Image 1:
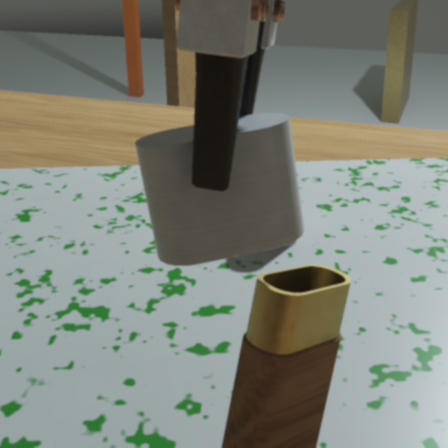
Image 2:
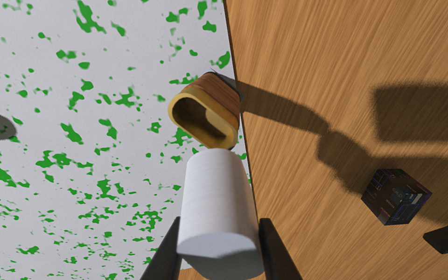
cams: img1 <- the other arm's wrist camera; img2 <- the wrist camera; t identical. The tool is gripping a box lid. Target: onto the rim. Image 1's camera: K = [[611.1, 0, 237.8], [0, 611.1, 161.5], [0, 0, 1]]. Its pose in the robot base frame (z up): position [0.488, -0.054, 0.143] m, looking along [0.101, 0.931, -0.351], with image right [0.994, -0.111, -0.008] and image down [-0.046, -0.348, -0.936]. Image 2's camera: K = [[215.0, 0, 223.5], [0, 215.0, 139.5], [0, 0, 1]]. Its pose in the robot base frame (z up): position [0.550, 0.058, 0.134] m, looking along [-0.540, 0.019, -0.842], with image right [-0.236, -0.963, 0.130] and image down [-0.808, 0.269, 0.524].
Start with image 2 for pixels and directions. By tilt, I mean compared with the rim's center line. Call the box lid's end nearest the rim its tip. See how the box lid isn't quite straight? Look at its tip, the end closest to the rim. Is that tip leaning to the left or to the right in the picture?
Left
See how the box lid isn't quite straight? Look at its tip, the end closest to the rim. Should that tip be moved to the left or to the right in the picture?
Right
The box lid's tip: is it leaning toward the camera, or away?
toward
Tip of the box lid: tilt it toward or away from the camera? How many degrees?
Away, 16°
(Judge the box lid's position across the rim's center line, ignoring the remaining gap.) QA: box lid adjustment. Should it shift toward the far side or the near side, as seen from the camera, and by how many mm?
Near side, 15.4 mm
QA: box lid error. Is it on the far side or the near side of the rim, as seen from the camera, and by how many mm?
Far side, 15.4 mm
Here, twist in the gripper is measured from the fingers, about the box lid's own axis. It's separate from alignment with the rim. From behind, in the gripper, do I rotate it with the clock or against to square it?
with
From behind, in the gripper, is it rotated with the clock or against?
against
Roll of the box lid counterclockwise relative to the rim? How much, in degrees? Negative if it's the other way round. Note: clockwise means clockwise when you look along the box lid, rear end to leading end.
-35
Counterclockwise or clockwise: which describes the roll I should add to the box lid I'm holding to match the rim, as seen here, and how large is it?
Counterclockwise, 35°.
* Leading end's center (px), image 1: (231, 241)
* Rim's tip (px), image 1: (305, 278)
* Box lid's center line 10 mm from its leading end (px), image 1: (224, 198)
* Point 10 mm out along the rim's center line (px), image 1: (314, 237)
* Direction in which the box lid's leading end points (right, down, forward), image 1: [0.15, 0.96, 0.24]
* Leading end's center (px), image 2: (221, 181)
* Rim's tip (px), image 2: (203, 125)
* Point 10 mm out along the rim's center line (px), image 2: (197, 135)
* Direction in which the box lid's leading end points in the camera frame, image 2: [-0.04, -0.66, 0.75]
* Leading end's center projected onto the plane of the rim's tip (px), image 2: (223, 170)
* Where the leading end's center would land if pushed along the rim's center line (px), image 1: (225, 272)
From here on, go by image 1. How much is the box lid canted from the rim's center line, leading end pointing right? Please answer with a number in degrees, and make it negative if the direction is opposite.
18
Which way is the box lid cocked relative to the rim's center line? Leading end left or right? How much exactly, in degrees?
Right, 18°
